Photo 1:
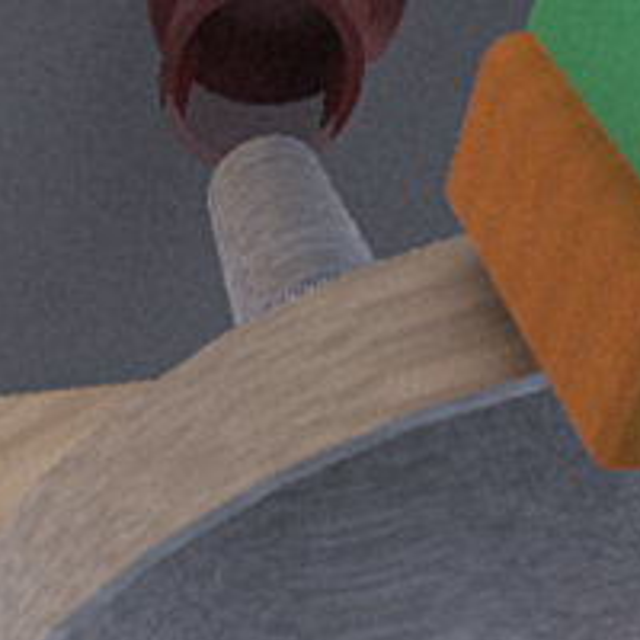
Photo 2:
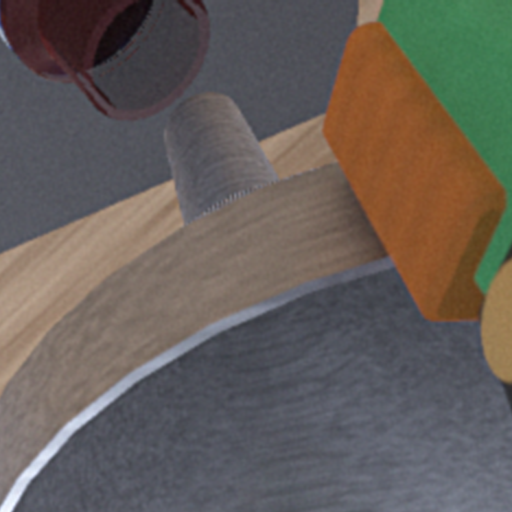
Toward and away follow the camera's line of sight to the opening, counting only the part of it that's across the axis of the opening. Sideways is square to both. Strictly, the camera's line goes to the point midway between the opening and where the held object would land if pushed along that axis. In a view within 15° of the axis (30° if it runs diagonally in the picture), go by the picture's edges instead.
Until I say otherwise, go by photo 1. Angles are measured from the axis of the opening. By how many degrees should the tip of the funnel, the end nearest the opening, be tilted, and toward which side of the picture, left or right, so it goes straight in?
15° to the right
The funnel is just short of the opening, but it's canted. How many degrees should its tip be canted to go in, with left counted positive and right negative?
-15°
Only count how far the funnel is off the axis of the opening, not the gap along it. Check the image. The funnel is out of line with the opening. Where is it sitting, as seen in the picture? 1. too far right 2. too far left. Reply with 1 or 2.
1
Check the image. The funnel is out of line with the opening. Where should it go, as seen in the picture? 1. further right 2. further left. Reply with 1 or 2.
2
